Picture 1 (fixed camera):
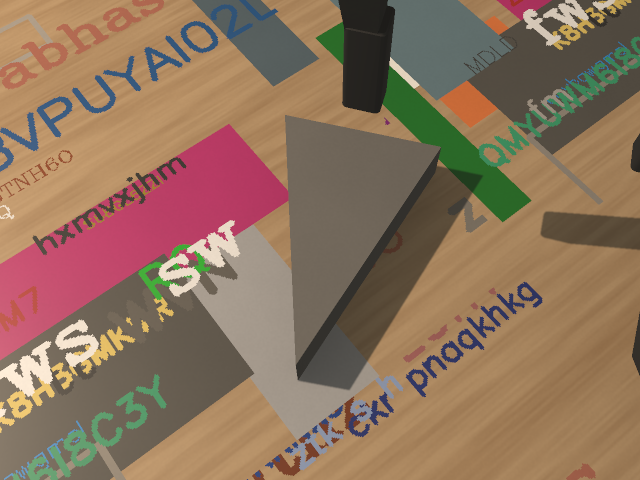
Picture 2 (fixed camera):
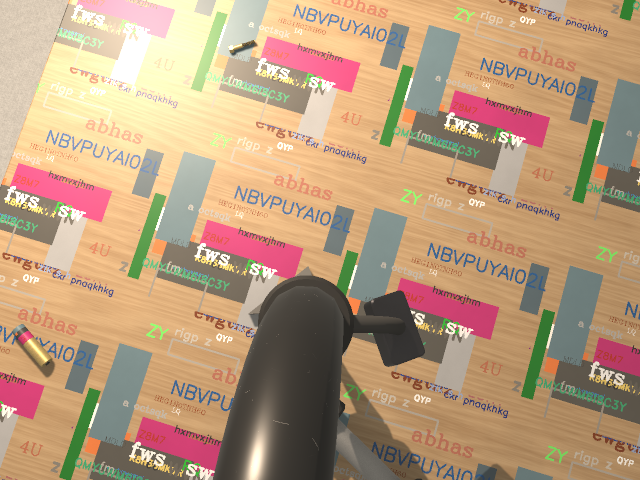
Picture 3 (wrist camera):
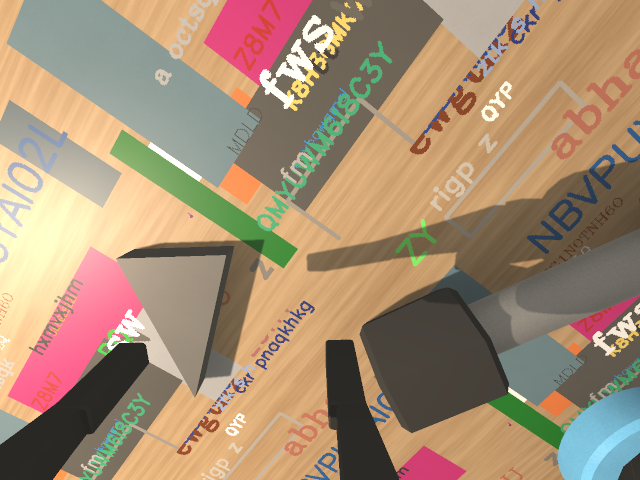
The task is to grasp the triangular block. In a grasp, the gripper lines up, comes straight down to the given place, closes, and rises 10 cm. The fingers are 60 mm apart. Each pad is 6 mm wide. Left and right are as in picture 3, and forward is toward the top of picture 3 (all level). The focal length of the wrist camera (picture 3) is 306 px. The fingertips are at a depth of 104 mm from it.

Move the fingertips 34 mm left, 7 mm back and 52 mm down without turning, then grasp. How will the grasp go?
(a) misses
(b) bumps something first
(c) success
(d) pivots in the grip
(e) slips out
c
